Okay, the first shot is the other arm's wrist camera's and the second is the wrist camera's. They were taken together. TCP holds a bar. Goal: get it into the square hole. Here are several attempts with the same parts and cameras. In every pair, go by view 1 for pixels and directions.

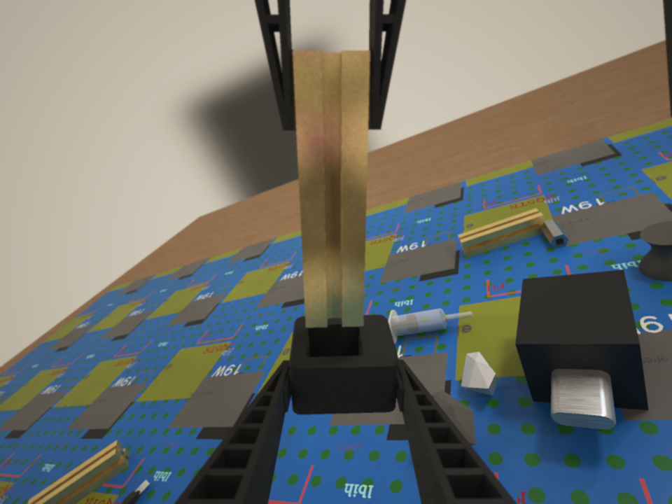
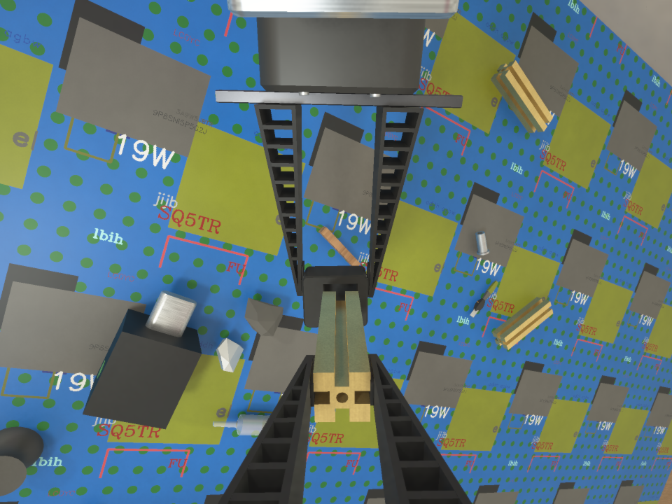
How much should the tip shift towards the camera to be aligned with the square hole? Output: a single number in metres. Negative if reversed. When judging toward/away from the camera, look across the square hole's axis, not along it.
0.0000
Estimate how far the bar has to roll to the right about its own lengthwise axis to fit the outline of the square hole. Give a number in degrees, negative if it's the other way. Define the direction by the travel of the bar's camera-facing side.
0
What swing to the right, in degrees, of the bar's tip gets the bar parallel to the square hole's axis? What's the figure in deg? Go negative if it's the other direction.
0
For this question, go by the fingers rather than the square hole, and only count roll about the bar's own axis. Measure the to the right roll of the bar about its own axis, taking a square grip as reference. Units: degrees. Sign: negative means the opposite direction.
0
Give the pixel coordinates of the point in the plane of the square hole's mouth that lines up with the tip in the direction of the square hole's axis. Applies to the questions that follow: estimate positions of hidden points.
[334, 339]

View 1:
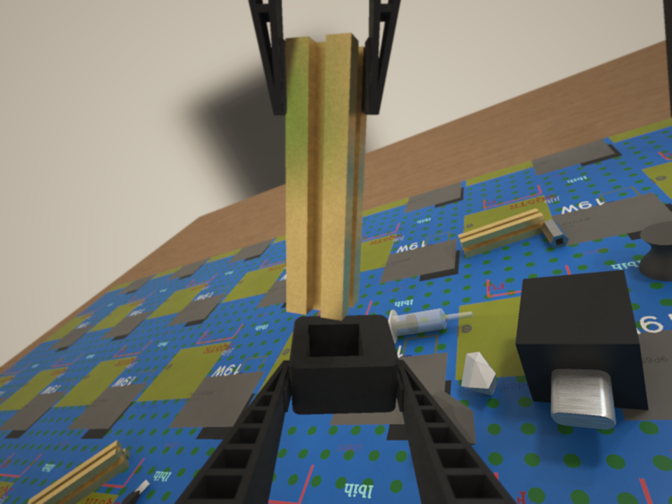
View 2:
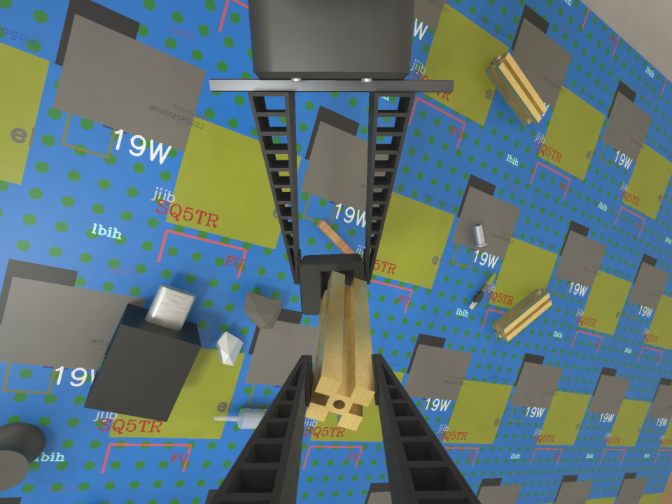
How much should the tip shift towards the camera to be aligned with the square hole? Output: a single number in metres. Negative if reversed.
-0.0031
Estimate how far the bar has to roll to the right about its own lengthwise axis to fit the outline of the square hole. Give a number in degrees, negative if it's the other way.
21
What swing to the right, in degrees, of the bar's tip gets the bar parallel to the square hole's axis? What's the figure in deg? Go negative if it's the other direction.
2
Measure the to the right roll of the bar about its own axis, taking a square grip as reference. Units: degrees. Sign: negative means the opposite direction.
-20
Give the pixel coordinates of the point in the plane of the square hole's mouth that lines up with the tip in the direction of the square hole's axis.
[325, 344]

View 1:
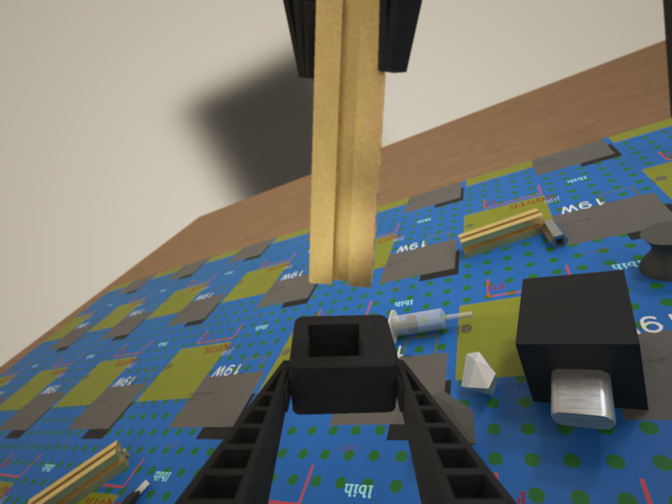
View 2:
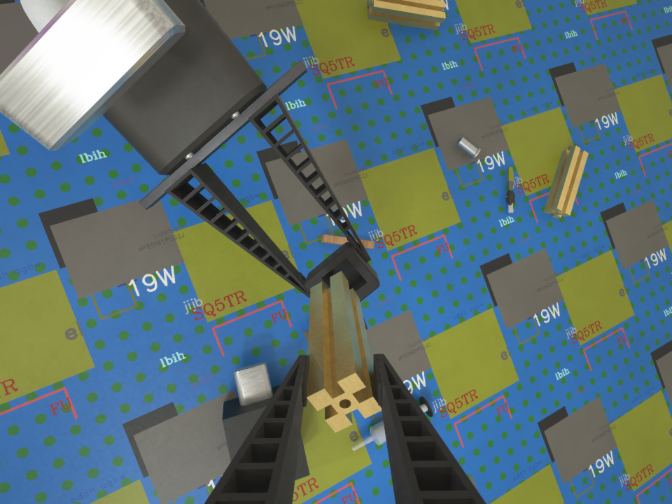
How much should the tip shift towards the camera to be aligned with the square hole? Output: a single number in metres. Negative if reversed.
-0.0033
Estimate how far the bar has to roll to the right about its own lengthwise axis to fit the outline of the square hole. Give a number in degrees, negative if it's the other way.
10
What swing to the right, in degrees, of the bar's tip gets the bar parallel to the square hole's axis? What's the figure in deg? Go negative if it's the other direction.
3
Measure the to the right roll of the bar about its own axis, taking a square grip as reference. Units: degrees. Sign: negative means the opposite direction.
30
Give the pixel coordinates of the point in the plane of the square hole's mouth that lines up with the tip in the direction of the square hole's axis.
[343, 344]

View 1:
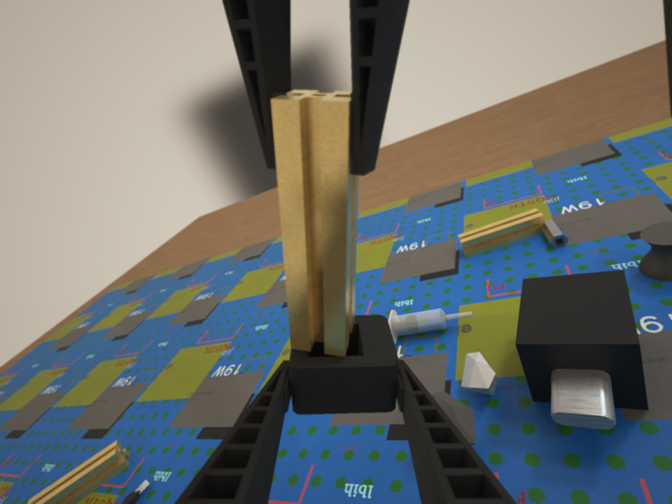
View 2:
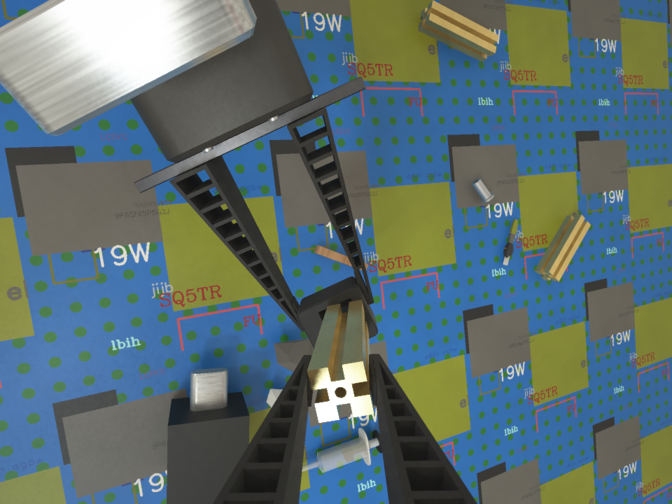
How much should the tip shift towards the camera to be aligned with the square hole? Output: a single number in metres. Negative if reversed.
0.0001
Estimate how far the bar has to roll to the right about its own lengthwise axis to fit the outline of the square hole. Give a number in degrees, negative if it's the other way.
14
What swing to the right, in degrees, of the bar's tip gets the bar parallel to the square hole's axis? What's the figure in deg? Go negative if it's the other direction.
0
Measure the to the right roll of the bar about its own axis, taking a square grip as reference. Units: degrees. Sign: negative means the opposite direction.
11
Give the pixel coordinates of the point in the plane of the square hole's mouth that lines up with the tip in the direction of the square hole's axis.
[324, 339]
